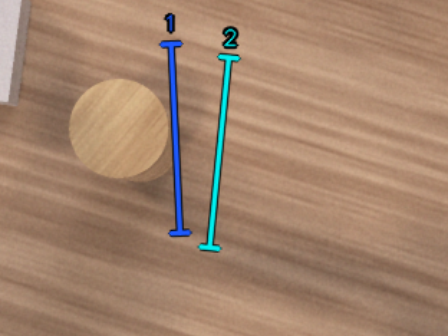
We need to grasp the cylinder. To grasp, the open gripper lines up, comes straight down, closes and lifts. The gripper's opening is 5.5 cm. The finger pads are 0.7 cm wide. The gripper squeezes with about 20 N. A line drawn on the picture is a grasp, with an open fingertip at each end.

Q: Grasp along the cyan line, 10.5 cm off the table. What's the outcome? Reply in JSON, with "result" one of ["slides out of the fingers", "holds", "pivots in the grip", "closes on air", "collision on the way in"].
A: {"result": "closes on air"}
